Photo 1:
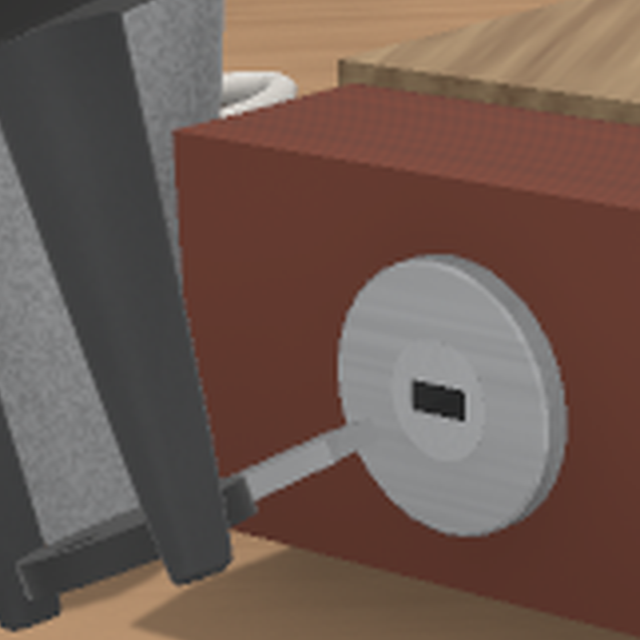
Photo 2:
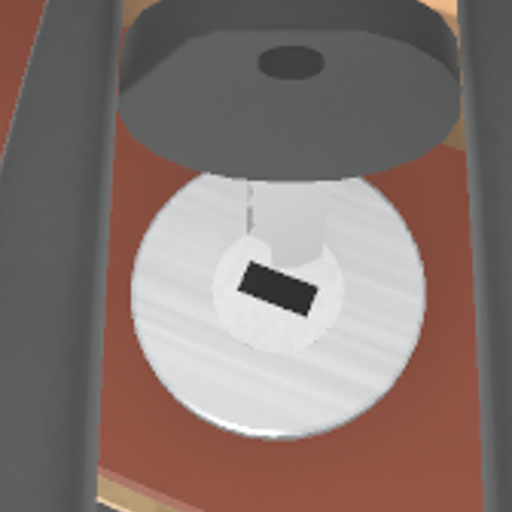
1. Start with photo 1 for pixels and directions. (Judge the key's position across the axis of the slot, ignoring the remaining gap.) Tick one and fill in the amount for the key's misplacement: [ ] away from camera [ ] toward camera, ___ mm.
Away from camera, 0.6 mm
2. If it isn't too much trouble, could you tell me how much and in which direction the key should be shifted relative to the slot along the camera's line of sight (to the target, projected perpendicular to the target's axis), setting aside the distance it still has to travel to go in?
0.6 mm toward the camera
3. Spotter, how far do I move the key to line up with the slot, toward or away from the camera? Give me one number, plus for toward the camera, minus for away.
+0.6 mm
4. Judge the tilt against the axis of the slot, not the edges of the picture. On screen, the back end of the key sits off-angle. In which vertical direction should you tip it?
Up
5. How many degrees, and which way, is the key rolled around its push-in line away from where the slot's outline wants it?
21.5° counterclockwise.
